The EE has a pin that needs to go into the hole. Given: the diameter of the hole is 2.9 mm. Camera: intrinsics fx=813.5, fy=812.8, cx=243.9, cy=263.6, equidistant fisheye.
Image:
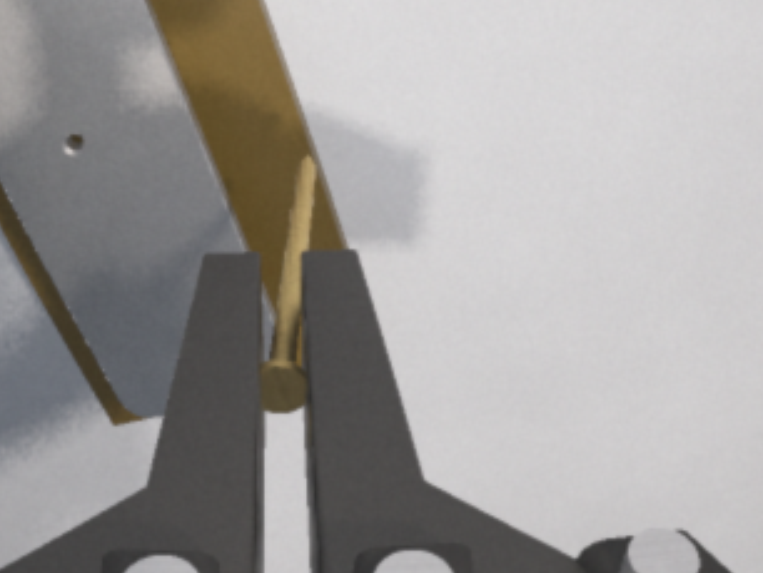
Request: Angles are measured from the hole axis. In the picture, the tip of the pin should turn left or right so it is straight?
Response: left

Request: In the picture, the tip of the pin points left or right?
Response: right

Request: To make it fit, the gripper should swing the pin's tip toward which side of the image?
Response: Left

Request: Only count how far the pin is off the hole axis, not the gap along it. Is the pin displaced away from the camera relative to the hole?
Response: No

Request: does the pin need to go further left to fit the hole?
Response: yes
